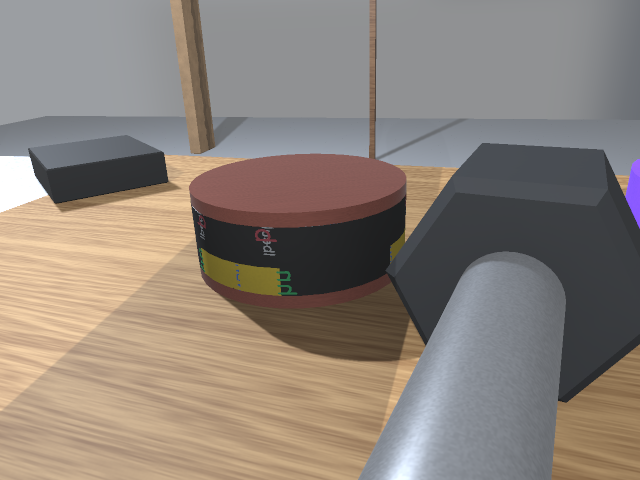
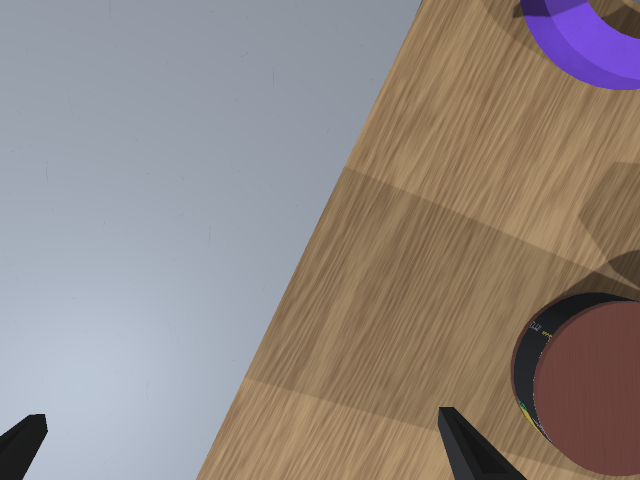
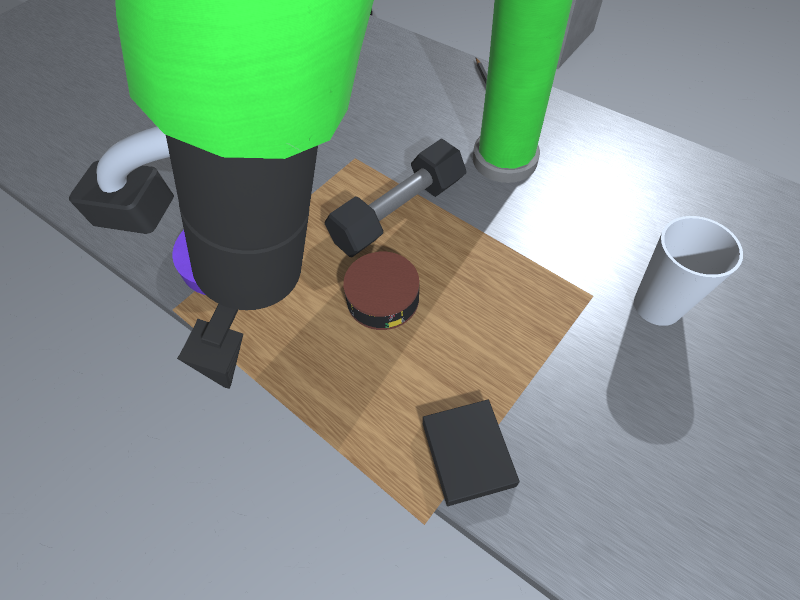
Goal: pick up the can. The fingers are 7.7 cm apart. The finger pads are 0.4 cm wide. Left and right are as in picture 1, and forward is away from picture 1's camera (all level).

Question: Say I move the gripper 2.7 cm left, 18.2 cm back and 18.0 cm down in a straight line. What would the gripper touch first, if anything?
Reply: The can
